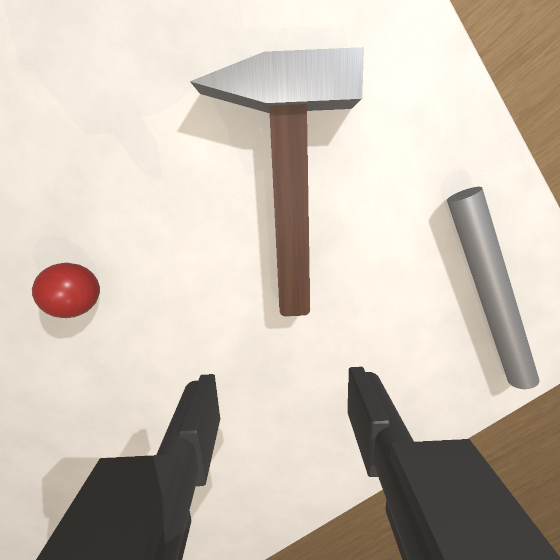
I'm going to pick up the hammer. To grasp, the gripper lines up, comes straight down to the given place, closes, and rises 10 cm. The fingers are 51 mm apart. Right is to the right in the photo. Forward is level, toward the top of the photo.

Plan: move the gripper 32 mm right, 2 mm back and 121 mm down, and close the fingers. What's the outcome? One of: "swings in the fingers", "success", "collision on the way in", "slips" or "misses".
collision on the way in

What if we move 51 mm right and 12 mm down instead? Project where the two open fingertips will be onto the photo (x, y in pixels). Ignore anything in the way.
(341, 376) and (458, 370)

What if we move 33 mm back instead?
(222, 461) and (342, 454)

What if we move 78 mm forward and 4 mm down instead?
(205, 189) and (361, 182)

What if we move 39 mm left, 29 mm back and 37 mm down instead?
(160, 396) and (255, 391)

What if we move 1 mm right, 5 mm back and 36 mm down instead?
(233, 358) and (333, 353)

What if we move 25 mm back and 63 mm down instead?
(238, 361) and (320, 357)

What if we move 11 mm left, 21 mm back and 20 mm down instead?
(203, 404) and (310, 399)

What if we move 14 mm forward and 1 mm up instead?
(215, 367) and (350, 360)
